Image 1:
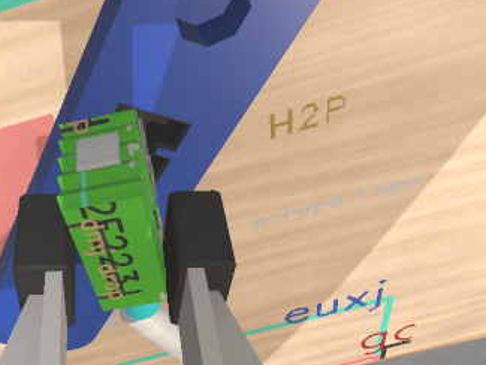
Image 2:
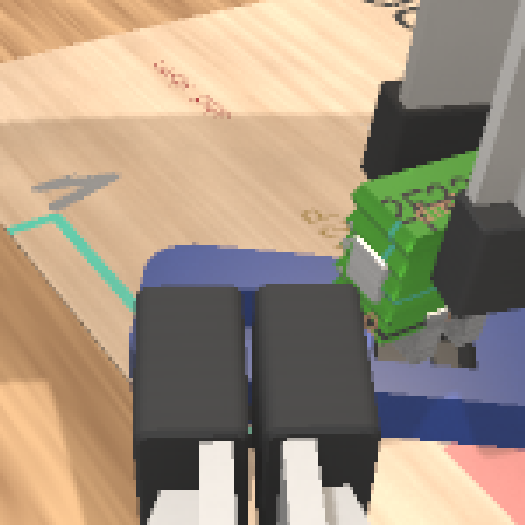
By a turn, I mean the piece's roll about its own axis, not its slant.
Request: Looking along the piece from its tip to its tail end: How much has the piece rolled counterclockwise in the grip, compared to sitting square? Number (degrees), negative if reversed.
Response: -13

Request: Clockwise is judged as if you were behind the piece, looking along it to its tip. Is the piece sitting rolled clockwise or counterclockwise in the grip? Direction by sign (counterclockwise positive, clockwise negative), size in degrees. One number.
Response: 13

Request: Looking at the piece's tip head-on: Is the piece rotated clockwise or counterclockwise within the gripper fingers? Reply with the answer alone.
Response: clockwise

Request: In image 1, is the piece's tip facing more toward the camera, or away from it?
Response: away

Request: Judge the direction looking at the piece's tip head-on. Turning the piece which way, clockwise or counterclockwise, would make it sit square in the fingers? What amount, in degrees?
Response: counterclockwise, 13°
